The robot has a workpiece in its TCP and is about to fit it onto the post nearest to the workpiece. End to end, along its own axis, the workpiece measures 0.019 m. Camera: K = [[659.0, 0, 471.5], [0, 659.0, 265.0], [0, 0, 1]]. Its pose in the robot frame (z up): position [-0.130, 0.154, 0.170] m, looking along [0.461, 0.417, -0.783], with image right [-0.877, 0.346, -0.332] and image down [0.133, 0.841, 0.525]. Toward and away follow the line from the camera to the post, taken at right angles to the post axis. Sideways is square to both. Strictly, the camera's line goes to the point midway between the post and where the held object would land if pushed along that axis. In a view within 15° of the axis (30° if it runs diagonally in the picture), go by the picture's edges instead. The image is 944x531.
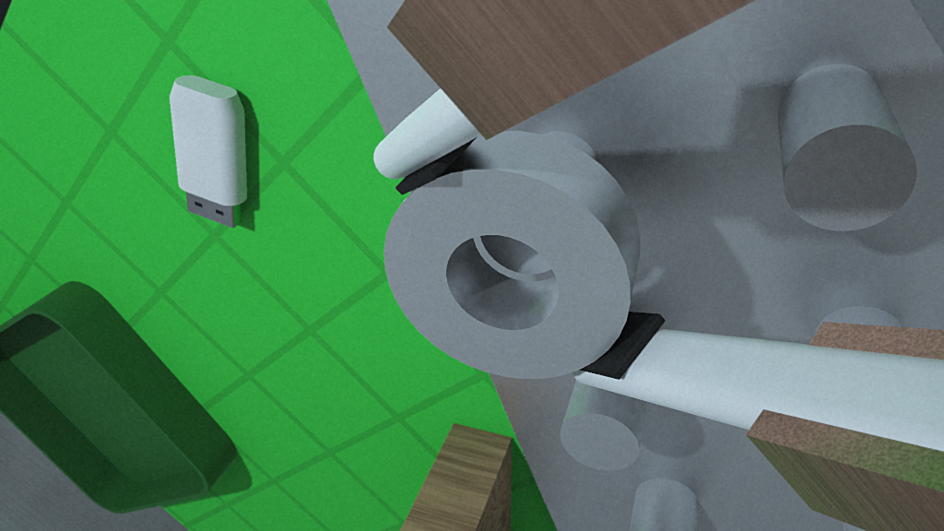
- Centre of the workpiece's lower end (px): (522, 238)
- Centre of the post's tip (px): (523, 235)
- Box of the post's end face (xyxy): [479, 193, 568, 274]
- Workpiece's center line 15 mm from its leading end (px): (506, 273)
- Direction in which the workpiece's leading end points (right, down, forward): [0.31, -0.56, 0.77]
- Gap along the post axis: 2.2 mm
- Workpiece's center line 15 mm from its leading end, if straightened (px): (504, 271)
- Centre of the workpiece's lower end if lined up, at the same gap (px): (520, 239)

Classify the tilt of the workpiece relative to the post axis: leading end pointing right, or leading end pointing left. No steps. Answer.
Left

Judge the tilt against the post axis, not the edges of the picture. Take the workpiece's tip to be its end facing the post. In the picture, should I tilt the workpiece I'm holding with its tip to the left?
No

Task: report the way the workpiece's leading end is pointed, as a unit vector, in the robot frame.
[0.02, -0.04, -1.00]

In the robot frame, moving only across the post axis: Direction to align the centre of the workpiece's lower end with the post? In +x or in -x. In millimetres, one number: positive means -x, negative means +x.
-0.6

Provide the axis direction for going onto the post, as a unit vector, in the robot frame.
[0.00, 0.00, -1.00]

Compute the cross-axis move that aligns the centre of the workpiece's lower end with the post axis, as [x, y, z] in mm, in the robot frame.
[0.6, 0.2, 0.0]

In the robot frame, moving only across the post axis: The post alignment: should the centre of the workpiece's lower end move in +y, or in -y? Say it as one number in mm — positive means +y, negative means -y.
0.2

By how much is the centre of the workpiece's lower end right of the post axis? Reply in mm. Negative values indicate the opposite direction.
0.3
